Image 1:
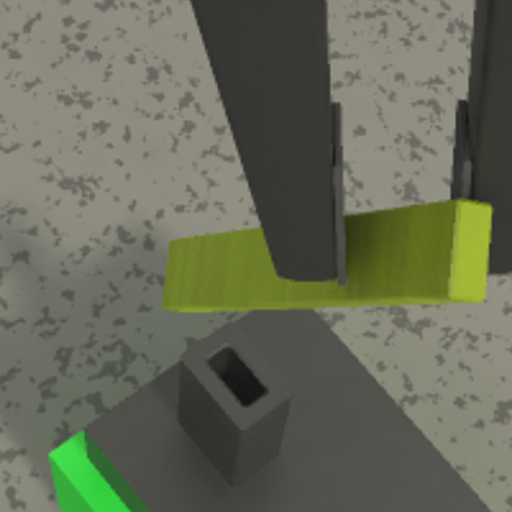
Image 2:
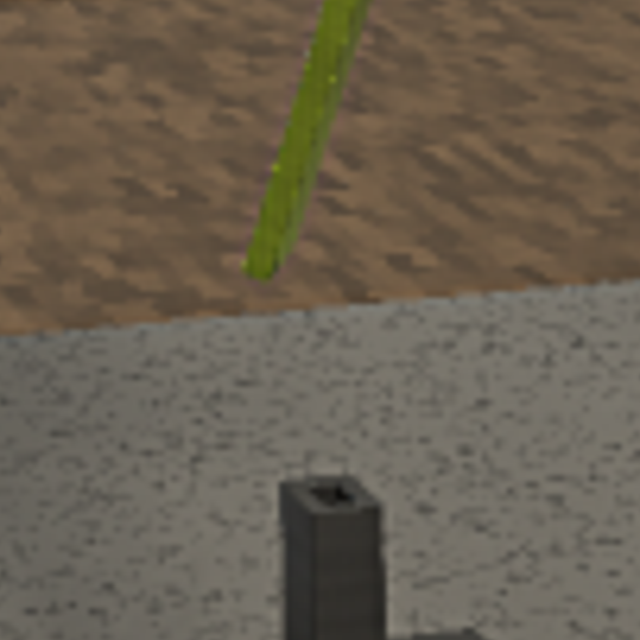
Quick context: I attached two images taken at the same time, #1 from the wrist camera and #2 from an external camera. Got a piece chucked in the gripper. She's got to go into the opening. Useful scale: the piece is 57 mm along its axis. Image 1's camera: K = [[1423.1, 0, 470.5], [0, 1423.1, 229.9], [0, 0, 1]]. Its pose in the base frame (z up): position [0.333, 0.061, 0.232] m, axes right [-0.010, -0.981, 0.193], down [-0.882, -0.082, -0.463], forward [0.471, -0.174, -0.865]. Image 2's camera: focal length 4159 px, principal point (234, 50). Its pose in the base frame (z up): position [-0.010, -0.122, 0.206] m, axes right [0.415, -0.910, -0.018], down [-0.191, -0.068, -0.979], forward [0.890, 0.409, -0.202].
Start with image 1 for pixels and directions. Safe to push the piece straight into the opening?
No. Tilt the piece's tail end 24.0° left and 21.7° away from the camera, pivoting on its tip. Twist it 39.1° counterclockwise, as seen from its tail end. Move the piece 8 mm right and 1 mm toward the camera. Then guide it straight in.
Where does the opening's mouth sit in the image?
(237, 374)
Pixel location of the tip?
(179, 276)
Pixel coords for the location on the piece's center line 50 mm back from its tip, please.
(424, 254)
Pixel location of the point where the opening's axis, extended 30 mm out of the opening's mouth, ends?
(251, 270)
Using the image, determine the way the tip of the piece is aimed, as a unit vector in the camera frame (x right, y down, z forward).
[-0.57, 0.06, 0.82]
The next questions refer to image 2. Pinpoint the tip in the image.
(267, 260)
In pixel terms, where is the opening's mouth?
(331, 493)
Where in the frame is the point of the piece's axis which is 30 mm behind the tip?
(328, 63)
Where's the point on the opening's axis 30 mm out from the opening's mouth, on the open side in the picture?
(328, 235)
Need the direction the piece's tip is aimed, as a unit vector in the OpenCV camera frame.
[-0.21, 0.74, 0.64]
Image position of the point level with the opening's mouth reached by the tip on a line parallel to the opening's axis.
(271, 484)
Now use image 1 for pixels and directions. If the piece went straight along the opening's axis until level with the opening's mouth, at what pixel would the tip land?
(175, 367)
